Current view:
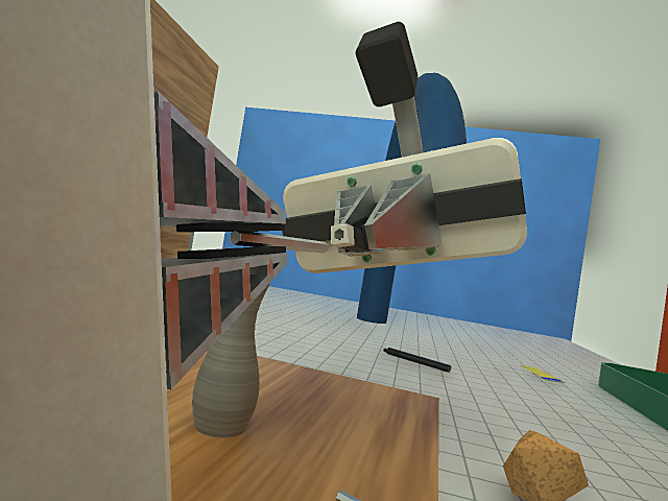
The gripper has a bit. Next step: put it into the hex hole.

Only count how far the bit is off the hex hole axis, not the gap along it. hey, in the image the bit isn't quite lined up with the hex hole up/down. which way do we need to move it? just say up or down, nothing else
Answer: up

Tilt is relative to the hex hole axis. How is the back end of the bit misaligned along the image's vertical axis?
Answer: Tilted down

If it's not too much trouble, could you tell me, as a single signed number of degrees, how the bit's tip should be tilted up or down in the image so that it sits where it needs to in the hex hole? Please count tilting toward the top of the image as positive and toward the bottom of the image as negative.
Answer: -4°
